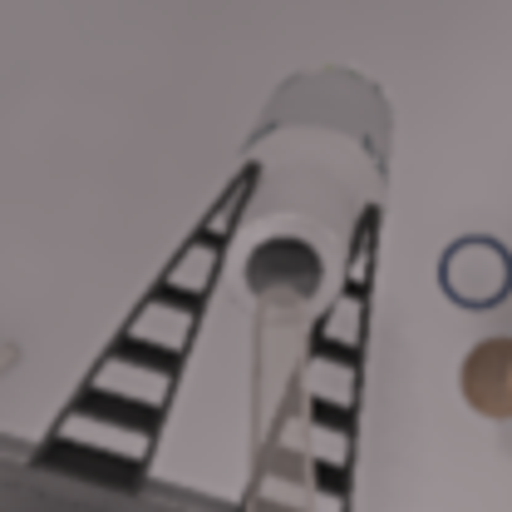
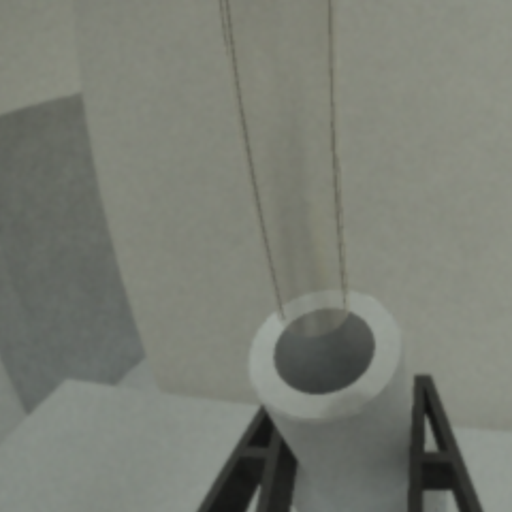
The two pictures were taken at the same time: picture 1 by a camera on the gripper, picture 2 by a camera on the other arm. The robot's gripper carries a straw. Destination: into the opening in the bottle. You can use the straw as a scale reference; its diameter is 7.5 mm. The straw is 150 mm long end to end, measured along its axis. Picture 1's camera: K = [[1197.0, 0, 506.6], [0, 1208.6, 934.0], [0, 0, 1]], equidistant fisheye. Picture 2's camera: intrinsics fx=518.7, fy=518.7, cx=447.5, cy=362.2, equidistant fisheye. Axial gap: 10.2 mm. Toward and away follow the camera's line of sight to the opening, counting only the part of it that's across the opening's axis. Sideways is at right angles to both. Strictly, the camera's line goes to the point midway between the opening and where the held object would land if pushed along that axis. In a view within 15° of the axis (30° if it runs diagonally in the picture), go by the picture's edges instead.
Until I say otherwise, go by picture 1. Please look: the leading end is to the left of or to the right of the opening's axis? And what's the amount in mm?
right, 0.9 mm
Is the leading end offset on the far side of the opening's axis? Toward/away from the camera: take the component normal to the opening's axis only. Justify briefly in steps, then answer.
Picture 1: leading end at (280, 307), opening at (283, 271)
Picture 2: leading end at (313, 306), opening at (323, 349)
Let g be the gap along the axis, d the offset away from picture 1's camera, and s the offset to the right in picture 1
s ≈ 0.9 mm
In picture 1 it looks 5.4 mm out along the axis: 0.35 g + 0.94 d - 0.01 s = 5.4
In picture 2 it looks 4.3 mm out along the axis: 0.6 g - 0.77 d - 0.22 s = 4.3
Solving: g = 10.1 mm, d = 2.0 mm
Final answer: yes
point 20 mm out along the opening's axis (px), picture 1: (270, 318)
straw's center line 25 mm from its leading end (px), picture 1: (280, 378)
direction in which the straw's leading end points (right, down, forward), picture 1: [-0.15, -0.78, 0.60]
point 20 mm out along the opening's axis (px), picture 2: (283, 221)
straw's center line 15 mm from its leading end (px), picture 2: (295, 185)
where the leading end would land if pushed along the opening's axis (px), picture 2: (330, 362)
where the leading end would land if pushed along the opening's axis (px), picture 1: (286, 284)
